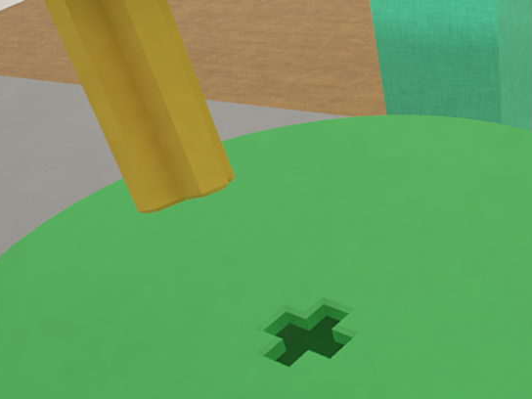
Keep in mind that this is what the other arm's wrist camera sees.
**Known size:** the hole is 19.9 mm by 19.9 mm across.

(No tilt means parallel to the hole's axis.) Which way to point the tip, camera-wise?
Away from the camera.
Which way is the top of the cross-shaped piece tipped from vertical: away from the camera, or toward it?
away
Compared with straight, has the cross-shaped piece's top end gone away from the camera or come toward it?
Away
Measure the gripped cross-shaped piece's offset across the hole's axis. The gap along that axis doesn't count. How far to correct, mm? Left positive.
-14 mm
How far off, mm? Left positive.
14 mm
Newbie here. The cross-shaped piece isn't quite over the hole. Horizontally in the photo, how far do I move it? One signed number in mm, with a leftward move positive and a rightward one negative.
-14 mm
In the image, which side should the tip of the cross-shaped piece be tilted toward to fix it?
Left
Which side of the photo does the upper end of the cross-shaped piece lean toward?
The left.
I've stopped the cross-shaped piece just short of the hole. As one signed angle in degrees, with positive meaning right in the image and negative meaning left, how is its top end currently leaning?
-3°
